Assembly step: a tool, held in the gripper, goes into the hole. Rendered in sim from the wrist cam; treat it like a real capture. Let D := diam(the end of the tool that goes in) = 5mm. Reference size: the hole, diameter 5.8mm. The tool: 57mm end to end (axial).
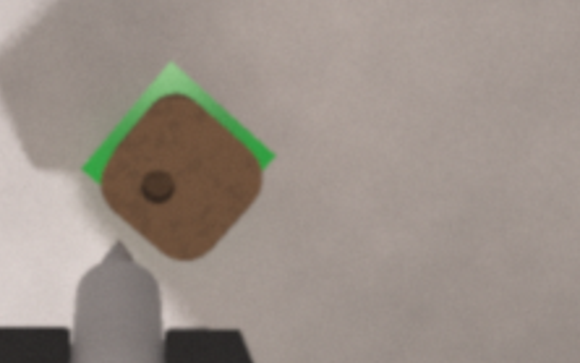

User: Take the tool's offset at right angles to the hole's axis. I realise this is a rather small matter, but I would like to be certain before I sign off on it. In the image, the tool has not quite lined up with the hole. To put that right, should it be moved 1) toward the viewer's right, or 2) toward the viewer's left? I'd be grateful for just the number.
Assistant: 1
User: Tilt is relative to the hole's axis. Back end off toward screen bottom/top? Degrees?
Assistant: Toward screen bottom, 16°
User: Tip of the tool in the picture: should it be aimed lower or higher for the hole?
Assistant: lower
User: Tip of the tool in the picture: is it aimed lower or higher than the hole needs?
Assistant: higher
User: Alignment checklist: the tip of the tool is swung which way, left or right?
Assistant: left
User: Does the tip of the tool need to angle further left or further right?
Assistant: Further right
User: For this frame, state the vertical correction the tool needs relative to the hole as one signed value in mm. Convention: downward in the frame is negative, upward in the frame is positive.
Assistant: +5.9 mm
